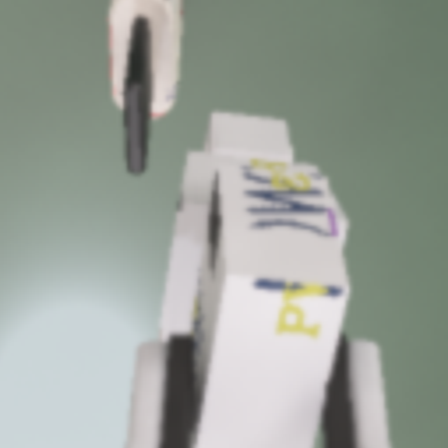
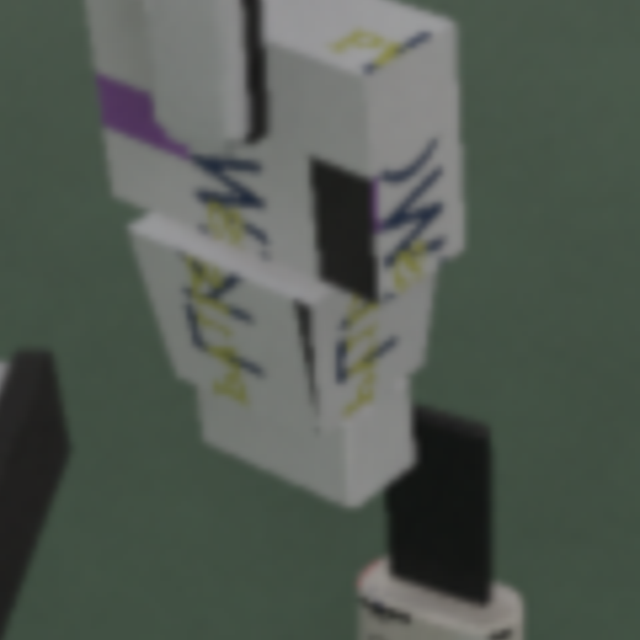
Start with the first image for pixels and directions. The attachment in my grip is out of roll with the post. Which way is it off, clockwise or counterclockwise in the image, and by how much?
Clockwise, by 9°.
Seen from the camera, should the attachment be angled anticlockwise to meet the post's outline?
Yes
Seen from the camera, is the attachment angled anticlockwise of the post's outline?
No
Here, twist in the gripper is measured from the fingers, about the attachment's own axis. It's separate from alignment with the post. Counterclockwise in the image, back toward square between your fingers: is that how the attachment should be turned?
Yes
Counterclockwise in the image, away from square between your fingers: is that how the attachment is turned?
No
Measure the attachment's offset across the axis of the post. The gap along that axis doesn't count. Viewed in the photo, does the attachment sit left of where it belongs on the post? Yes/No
No
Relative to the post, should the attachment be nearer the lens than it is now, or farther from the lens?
Nearer
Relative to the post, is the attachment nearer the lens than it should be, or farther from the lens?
Farther
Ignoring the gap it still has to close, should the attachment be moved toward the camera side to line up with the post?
Yes
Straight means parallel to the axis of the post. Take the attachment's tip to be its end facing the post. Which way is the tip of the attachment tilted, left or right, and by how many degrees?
Left, 3 degrees
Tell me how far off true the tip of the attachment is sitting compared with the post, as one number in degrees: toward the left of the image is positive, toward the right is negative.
3°
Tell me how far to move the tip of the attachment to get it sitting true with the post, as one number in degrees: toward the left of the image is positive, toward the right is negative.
-3°
